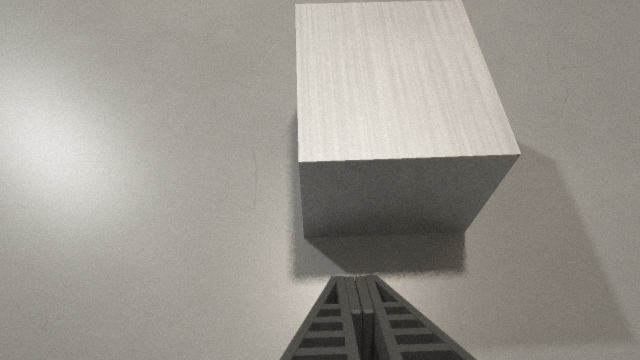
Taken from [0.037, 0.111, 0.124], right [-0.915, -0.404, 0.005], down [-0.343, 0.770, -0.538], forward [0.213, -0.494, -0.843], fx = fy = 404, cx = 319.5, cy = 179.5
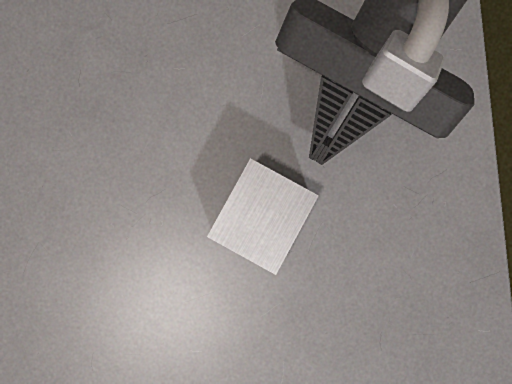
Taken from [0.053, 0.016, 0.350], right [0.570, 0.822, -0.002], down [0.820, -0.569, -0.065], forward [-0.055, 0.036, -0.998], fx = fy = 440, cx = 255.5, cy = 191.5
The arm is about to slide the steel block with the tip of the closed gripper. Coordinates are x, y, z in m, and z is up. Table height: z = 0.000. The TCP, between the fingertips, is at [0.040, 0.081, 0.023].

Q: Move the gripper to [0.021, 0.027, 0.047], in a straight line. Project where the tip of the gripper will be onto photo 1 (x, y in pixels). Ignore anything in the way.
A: [509, 111]

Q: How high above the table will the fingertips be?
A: 0.047 m

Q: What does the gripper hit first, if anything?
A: The steel block

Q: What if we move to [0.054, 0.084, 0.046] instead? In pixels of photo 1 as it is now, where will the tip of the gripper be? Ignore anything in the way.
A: [295, 253]

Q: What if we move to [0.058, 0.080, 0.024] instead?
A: [290, 267]

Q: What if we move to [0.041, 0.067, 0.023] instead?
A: [371, 251]
